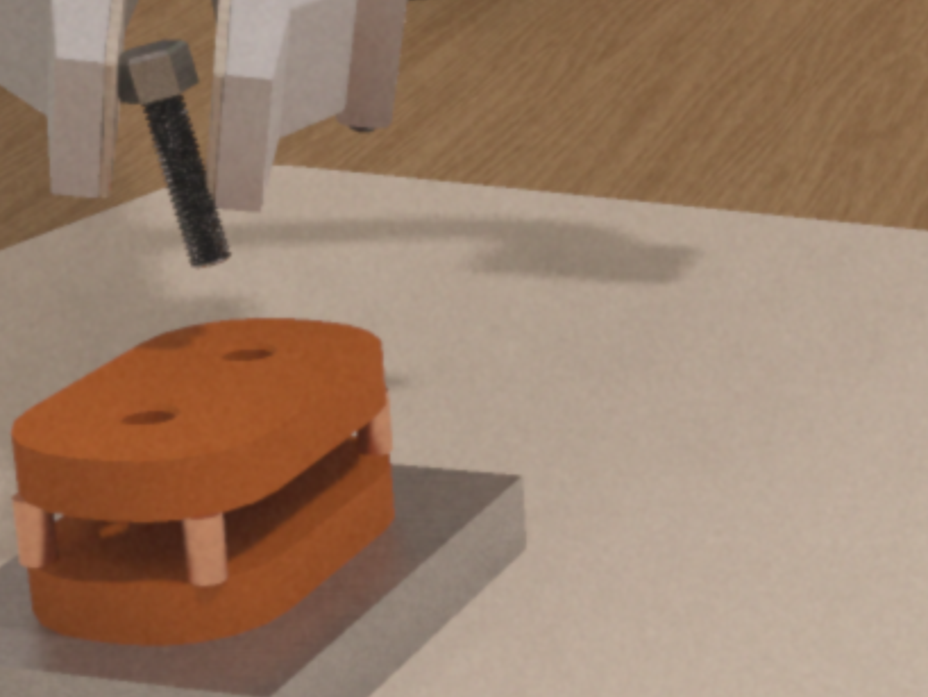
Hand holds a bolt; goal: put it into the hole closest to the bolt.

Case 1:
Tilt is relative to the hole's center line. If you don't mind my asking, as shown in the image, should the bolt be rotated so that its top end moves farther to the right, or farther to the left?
Its top end should move 11° farther to the right.

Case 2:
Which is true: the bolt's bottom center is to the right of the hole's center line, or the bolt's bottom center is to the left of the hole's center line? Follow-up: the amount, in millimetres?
left, 3.6 mm

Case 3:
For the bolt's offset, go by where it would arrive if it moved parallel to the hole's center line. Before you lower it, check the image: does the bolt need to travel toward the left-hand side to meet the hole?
No

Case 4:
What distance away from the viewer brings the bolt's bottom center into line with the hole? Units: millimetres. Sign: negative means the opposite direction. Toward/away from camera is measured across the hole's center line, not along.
-2.0
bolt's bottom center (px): [211, 261]
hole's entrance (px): [246, 351]
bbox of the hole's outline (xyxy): [221, 344, 272, 359]
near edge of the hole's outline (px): [247, 359]
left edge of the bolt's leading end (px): [190, 267]
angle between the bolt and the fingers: 68 degrees
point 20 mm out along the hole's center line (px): [234, 209]
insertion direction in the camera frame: [0.03, 0.93, 0.36]
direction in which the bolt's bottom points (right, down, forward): [0.22, 0.90, 0.36]

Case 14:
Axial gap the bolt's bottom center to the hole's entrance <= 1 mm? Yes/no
no
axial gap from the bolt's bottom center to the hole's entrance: 12.5 mm
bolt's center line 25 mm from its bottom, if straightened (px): [194, 78]
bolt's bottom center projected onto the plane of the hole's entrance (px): [219, 349]
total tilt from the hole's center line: 11 degrees
